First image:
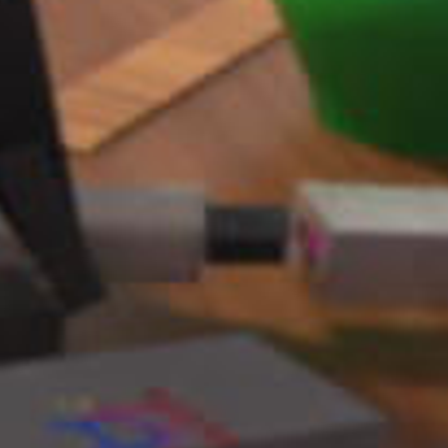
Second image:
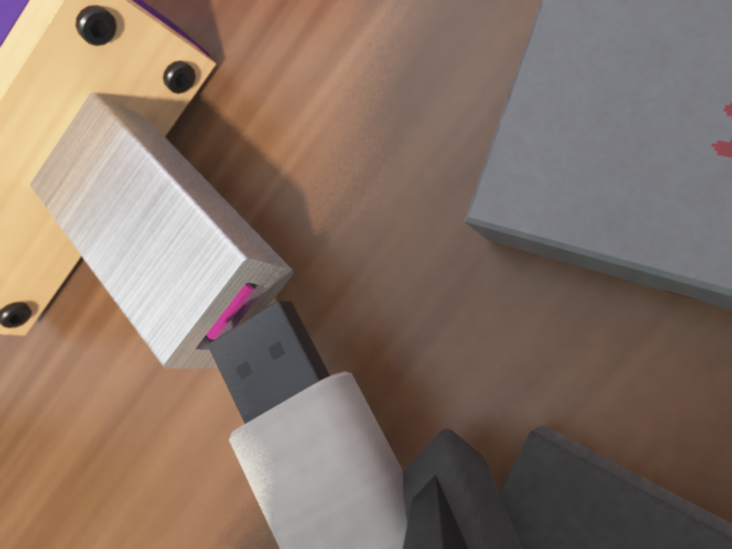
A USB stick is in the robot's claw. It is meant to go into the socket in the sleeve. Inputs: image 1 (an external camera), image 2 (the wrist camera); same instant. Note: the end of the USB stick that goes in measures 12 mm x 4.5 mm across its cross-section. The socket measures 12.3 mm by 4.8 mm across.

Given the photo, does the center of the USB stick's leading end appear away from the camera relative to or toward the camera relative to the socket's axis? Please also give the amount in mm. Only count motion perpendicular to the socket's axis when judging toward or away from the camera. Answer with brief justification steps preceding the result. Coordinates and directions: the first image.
The first image: tip at (288, 235), socket at (307, 242)
The second image: tip at (249, 322), socket at (231, 317)
Let g be the gap along the axis, d the offset away from the first image's camera, and s the offset downward in the first image
s ≈ -0.9 mm
In the first image it looks 2.9 mm out along the axis: 0.96 g + 0.29 d = 2.9
In the second image it looks 1.4 mm across the axis (right is positive): -0.71 d + 0.7 s = 1.4
Solving: g = 3.9 mm, d = -2.9 mm
Final answer: 2.9 mm toward
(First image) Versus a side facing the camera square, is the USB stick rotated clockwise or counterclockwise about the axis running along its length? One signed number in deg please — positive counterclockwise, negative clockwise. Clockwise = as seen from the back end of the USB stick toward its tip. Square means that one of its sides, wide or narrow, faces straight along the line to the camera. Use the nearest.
-24
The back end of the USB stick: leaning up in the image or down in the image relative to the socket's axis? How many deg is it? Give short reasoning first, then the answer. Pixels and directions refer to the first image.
Tip at (288, 235)
20 mm back along its center line: (150, 233)
If it were straight, that would be at (153, 229)
The difference has a component of 3.8 px down in the image
At about 6.98 px/mm, that's 3.8 / 6.98 = 0.5 mm
Its back end leans asin(0.5 / 20) = 1° that way, so its tip points up in the image
Final answer: 1 deg down
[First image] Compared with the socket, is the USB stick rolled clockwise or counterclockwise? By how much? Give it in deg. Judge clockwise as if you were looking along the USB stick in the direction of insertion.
4 deg clockwise
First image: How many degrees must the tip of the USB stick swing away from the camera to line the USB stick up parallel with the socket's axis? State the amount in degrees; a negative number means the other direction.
21
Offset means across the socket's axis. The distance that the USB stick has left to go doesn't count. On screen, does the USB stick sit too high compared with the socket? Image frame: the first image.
Yes
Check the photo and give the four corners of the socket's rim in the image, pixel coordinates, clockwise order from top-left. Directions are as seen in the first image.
(299, 212), (321, 241), (316, 273), (294, 243)
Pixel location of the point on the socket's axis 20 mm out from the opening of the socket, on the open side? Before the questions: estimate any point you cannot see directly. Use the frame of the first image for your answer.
(174, 236)
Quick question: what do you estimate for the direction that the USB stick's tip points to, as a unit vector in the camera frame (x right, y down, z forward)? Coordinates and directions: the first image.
[1.00, 0.02, -0.04]
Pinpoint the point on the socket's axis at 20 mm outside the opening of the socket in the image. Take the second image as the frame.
(319, 421)
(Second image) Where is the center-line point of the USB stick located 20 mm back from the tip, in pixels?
(317, 458)
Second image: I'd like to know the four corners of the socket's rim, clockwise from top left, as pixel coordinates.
(246, 282), (267, 286), (217, 350), (194, 349)
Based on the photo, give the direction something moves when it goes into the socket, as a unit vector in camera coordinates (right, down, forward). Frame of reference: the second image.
[-0.66, -0.63, 0.42]
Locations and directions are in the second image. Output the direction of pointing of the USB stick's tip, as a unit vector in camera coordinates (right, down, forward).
[-0.47, -0.86, 0.20]
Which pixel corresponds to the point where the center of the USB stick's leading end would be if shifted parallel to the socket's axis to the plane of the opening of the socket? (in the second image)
(233, 303)
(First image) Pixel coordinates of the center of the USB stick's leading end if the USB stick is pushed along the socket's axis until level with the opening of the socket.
(313, 236)
